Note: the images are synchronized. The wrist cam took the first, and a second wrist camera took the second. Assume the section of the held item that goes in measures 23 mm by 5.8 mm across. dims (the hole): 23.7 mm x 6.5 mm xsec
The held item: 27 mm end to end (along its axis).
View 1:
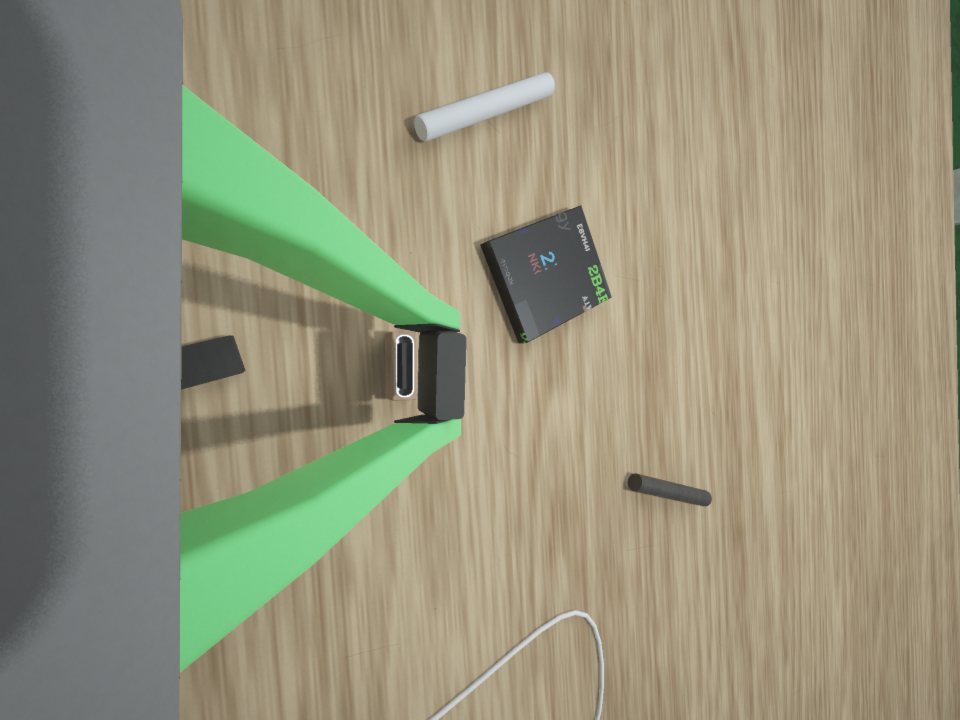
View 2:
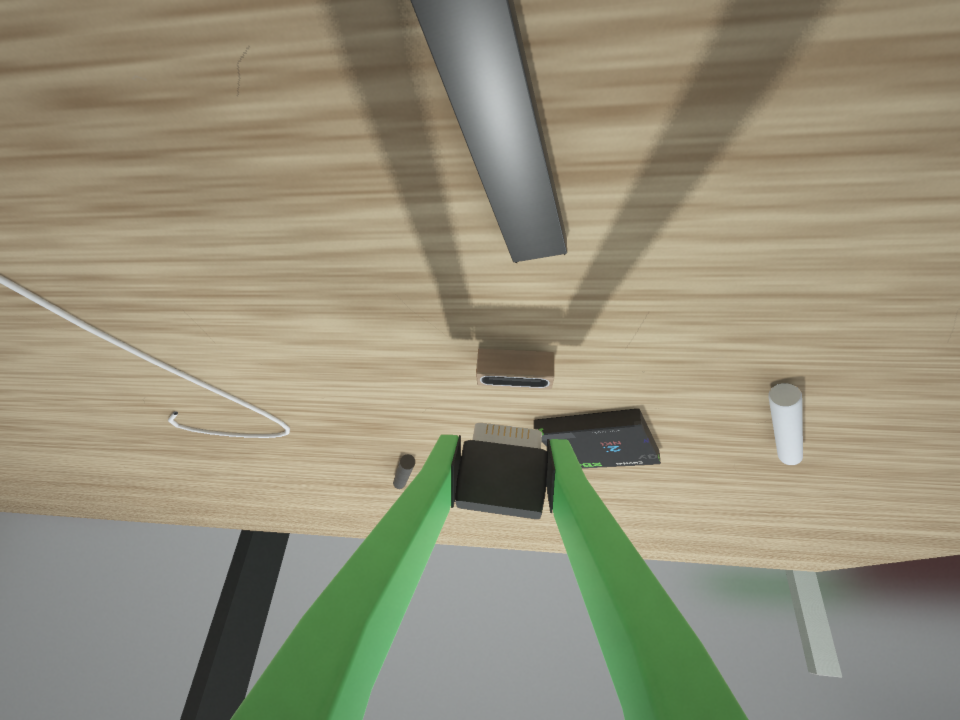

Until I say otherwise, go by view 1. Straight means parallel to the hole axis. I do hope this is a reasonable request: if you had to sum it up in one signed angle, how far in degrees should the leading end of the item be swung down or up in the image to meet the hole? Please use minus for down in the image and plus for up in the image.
-4°
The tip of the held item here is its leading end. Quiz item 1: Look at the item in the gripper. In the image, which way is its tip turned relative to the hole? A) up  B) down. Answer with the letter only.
A
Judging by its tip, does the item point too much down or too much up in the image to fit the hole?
up
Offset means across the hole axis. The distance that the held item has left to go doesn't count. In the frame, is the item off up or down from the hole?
down
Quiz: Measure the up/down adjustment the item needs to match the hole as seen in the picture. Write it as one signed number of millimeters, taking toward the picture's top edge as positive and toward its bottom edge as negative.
+1.3 mm
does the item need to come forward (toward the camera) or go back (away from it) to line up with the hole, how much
forward, 2.0 mm
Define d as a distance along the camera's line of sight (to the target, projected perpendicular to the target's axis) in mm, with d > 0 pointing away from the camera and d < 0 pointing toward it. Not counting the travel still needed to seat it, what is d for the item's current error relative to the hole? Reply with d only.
2.0
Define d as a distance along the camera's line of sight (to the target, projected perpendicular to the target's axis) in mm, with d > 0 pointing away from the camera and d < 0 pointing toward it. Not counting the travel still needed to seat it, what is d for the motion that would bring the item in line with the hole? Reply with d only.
-2.0
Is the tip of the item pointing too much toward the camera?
No
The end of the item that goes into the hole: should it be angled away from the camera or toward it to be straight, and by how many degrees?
Toward the camera, 4°
